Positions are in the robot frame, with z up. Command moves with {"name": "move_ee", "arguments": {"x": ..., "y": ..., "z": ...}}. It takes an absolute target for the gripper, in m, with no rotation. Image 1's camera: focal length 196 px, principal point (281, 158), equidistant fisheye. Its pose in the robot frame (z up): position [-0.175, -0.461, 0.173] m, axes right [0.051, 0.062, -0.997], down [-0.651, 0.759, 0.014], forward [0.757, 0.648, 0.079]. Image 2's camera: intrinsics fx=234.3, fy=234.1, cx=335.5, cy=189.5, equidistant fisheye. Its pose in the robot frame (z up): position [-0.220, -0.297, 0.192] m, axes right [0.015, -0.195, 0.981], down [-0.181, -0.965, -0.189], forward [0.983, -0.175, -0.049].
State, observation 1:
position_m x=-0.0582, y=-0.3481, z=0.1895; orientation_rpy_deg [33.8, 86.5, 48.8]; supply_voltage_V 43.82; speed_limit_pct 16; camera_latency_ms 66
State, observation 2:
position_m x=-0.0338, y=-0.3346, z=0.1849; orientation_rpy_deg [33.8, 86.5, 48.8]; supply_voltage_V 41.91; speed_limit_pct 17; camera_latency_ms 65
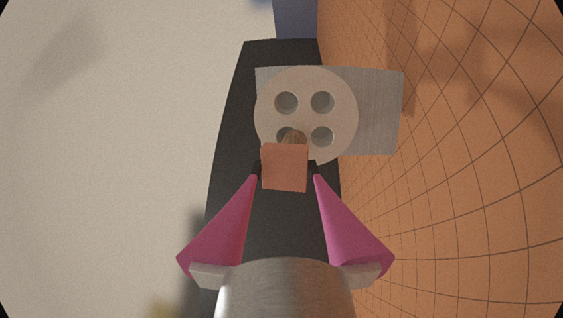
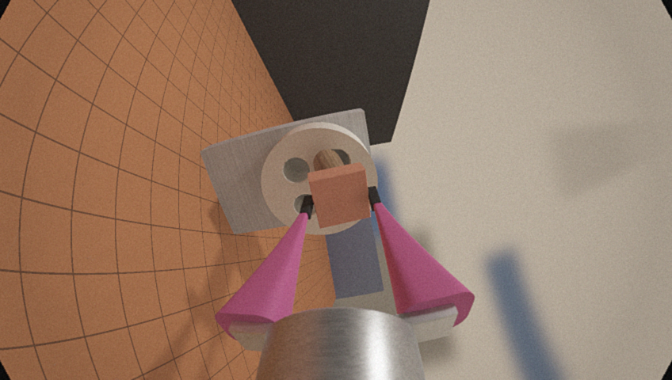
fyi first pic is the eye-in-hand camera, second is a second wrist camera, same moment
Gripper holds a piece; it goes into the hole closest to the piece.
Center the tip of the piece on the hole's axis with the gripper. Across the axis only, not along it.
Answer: {"name": "move_ee", "arguments": {"x": -0.0330, "y": -0.3374, "z": 0.1953}}

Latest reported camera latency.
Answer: 65 ms
